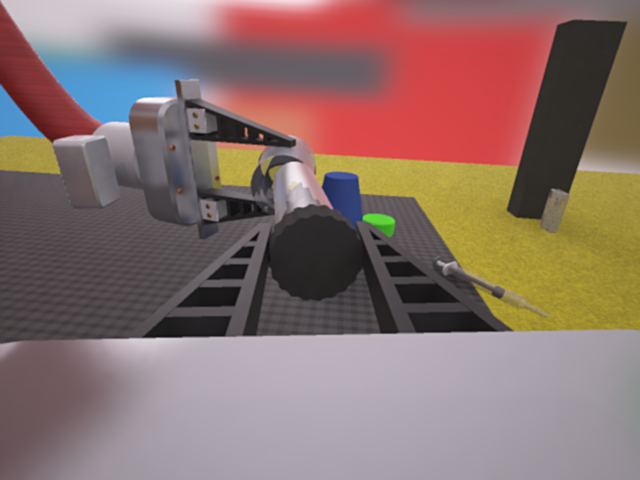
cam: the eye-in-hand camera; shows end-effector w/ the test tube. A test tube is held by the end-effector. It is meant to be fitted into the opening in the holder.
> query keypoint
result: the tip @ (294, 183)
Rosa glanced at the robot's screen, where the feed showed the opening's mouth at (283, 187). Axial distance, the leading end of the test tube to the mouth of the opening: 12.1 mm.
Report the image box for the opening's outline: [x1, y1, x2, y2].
[261, 166, 304, 207]

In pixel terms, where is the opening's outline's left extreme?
(261, 184)

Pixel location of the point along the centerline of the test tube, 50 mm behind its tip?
(302, 208)

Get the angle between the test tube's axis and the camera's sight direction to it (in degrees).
15°

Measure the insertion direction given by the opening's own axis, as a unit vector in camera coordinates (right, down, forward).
[-0.02, -0.42, 0.91]

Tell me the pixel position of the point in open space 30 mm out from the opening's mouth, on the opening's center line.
(280, 202)

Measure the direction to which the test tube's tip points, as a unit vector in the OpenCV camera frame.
[-0.12, -0.40, 0.91]

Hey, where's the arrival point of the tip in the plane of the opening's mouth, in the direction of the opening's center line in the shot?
(295, 177)

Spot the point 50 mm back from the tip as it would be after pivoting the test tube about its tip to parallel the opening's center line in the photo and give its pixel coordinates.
(291, 211)

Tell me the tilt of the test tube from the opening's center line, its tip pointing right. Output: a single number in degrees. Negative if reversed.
-5

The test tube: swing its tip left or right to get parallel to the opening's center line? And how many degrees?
Right, 5°

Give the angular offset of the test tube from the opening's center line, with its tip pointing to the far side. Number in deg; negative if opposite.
3

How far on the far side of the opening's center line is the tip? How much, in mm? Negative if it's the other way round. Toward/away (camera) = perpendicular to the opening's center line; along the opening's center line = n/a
-7.7

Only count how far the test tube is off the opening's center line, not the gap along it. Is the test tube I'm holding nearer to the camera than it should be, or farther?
It's nearer than it should be.
